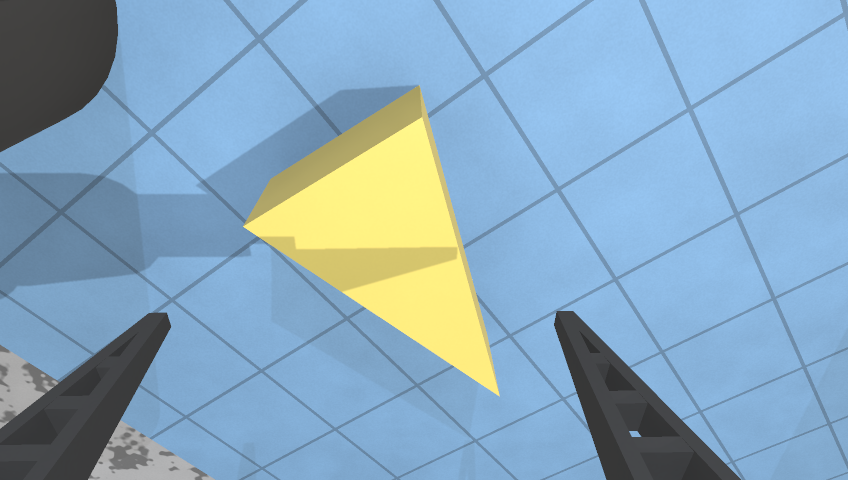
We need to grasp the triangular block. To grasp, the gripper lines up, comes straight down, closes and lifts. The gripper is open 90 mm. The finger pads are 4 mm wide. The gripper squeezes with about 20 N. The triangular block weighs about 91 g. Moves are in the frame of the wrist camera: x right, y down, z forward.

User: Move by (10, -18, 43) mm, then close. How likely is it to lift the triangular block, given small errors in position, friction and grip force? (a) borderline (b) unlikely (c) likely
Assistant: c

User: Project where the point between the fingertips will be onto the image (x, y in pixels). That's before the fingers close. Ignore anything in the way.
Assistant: (411, 241)

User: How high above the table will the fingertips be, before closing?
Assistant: 20 mm

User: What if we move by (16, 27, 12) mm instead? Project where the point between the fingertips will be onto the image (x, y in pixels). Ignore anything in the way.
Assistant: (431, 416)

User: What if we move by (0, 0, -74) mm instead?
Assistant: (262, 455)
